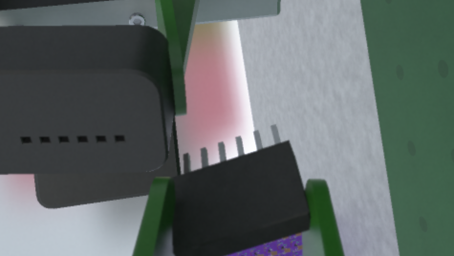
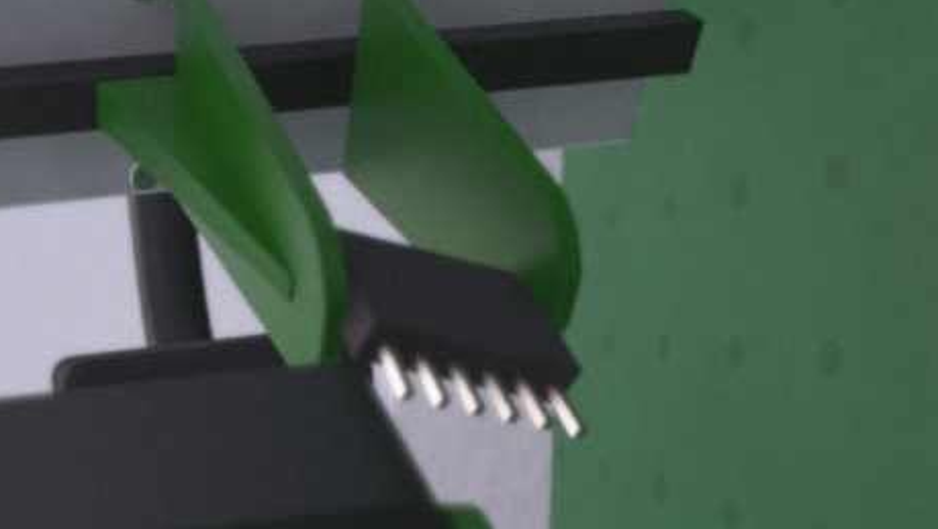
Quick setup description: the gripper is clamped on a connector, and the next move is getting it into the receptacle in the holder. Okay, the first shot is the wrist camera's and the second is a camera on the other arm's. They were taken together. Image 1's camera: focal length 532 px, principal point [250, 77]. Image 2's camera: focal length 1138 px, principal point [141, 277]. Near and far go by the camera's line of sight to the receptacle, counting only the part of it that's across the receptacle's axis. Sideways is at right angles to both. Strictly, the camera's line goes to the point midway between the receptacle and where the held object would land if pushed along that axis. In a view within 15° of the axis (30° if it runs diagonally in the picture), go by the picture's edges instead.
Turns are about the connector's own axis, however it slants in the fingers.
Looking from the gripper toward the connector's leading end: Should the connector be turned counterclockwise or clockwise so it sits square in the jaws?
clockwise
